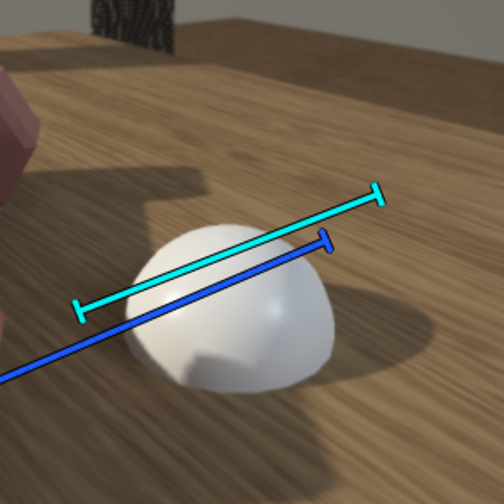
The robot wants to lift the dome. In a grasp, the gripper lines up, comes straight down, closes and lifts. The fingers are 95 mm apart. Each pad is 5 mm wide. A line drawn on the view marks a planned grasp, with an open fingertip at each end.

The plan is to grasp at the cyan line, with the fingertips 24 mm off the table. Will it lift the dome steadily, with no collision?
No
